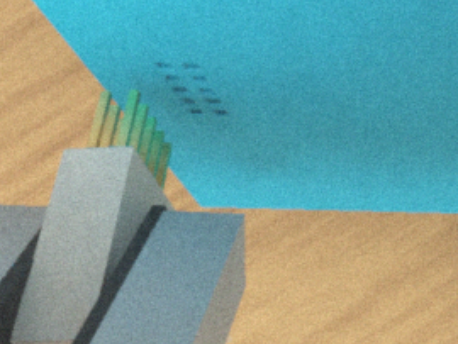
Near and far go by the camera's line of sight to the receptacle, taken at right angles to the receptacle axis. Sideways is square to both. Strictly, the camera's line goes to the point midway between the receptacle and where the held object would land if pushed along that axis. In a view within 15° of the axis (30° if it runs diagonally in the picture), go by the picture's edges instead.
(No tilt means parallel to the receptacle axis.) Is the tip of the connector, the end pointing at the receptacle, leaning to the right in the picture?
No
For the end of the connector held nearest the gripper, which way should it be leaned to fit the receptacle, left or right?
left
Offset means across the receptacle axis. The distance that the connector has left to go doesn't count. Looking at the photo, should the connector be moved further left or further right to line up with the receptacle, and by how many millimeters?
Further right, 5.8 mm
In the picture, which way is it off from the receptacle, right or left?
left
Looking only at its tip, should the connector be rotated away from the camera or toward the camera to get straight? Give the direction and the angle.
Toward the camera, 5°
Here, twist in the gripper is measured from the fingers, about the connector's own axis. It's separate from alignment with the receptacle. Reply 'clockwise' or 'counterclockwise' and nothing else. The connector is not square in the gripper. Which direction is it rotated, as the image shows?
counterclockwise
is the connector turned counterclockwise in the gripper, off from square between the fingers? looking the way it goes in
yes
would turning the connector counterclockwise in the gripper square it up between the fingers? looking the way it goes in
no
